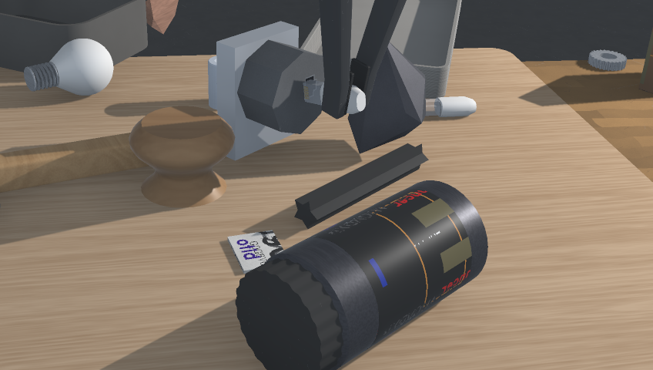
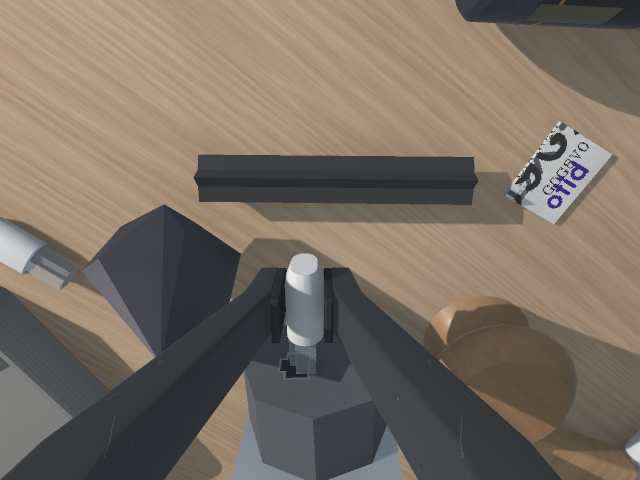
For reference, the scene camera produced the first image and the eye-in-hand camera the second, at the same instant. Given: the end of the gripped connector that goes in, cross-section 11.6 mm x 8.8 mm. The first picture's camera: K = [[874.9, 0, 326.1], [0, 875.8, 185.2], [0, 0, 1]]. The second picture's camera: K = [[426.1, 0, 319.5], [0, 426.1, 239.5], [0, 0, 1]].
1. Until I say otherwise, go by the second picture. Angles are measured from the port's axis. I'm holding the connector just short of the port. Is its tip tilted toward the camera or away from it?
Away from the camera.
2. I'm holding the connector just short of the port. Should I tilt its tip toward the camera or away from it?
Toward the camera.
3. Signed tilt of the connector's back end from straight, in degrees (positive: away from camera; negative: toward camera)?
-9°
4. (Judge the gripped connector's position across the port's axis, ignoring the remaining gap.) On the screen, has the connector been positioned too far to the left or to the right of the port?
It has been positioned too far to the right.
